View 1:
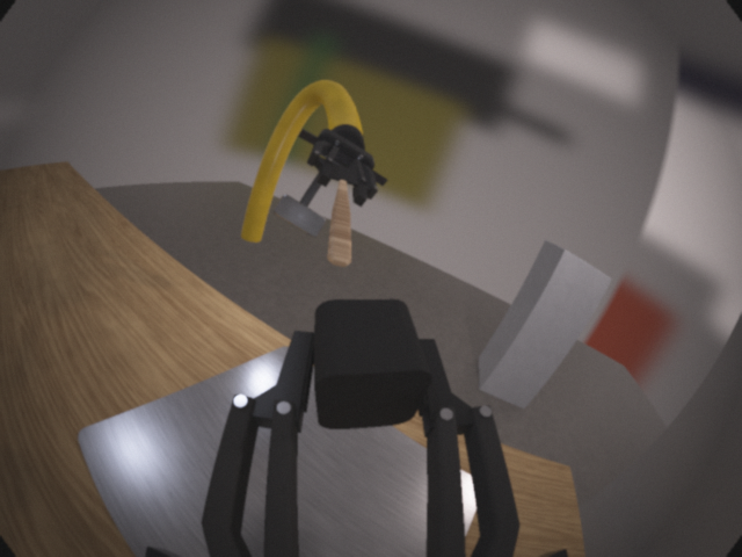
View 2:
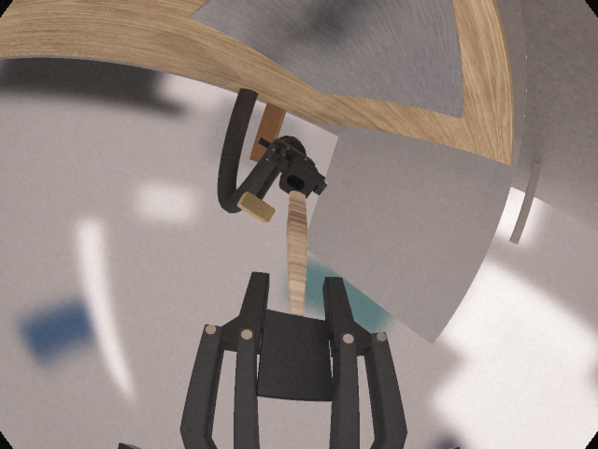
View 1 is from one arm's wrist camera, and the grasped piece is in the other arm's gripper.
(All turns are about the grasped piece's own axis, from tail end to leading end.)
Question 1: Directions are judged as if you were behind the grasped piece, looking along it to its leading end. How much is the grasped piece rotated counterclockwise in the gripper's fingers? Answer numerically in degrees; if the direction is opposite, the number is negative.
-14.9

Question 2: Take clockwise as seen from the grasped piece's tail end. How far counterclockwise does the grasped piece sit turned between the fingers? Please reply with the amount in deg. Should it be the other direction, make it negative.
-14.9

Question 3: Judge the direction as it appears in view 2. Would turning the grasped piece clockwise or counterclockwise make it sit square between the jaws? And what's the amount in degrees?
Counterclockwise, 14.9°
